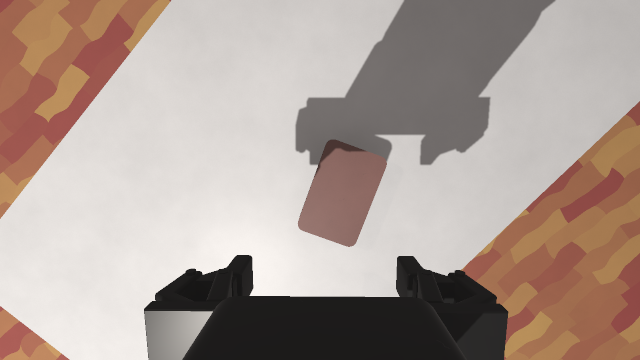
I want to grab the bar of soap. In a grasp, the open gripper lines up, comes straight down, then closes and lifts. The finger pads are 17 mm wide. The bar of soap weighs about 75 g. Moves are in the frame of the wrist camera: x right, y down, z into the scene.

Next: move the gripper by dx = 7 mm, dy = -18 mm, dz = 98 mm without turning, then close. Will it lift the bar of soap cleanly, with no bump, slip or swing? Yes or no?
Yes
